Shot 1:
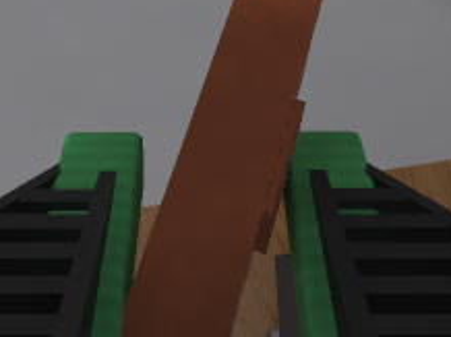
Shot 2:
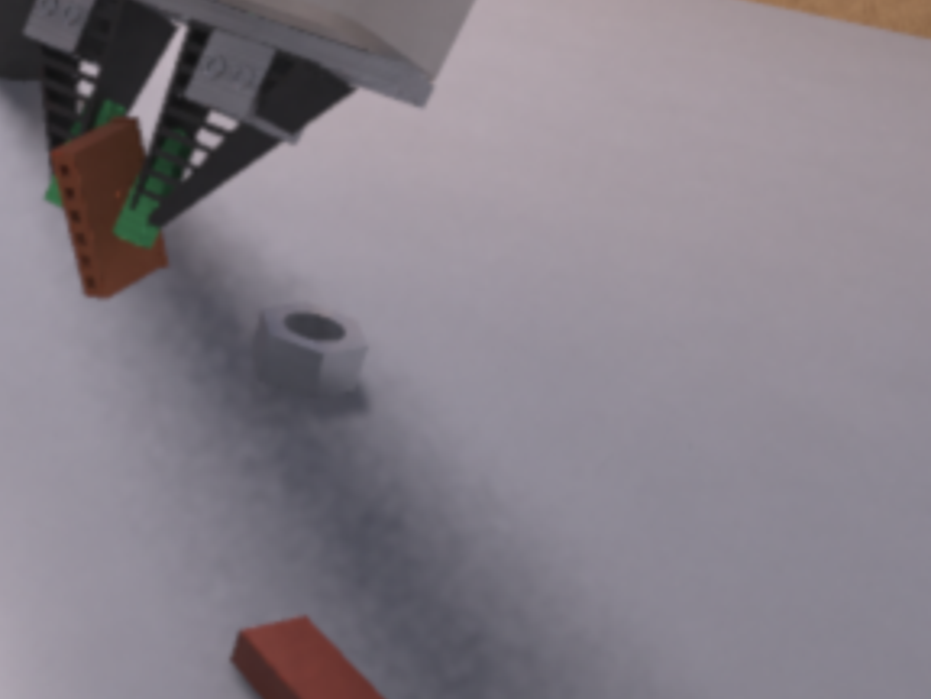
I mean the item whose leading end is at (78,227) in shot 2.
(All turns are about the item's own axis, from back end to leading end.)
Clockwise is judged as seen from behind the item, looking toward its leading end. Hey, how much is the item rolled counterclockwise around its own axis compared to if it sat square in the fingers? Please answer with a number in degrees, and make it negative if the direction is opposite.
-19

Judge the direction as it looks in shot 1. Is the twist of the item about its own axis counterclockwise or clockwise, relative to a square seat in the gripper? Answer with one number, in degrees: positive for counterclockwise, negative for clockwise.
-19
